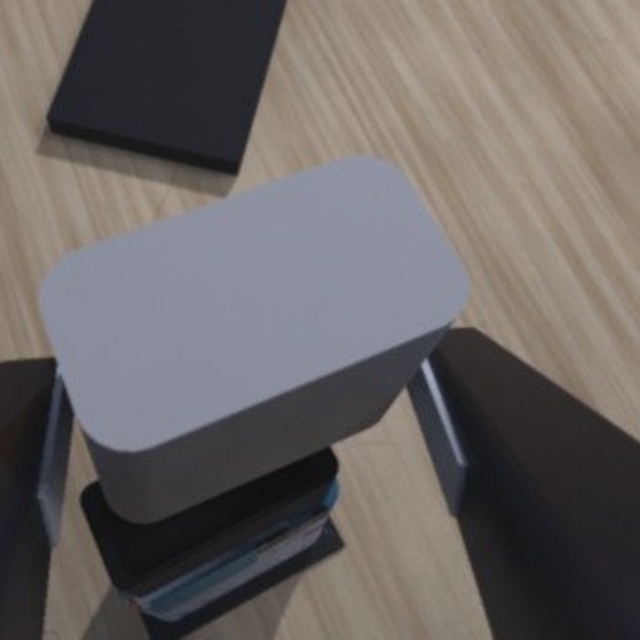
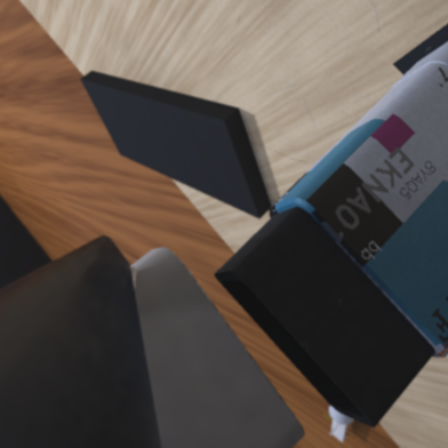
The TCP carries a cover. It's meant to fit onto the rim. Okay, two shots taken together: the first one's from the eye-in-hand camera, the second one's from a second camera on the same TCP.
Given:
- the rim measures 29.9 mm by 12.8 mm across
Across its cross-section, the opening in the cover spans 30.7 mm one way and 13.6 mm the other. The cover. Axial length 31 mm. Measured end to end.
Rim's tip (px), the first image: (209, 482)
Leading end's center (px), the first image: (234, 399)
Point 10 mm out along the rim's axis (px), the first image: (205, 465)
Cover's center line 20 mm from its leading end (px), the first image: (247, 336)
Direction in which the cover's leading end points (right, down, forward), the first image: [-0.04, 0.51, 0.86]
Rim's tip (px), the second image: (288, 345)
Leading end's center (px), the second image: (223, 335)
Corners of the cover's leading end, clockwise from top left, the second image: (149, 249), (171, 244), (316, 443), (265, 409)
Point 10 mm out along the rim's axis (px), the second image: (243, 393)
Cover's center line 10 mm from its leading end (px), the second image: (175, 375)
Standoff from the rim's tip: 0.0055 m
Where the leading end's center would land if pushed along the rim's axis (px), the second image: (246, 311)
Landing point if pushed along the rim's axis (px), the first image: (235, 411)

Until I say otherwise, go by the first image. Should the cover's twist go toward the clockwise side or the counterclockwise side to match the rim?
counterclockwise

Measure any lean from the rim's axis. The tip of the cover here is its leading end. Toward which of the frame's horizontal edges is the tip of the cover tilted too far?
Toward the bottom edge

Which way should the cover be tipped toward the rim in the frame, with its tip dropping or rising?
rising

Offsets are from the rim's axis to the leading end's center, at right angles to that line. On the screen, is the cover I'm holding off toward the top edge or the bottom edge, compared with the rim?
top

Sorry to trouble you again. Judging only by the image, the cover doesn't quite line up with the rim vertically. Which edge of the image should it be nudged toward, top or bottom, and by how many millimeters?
Bottom, 8.4 mm

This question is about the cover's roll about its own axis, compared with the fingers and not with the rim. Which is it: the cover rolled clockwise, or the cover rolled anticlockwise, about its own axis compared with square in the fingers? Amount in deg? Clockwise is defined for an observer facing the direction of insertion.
Anticlockwise, 19°
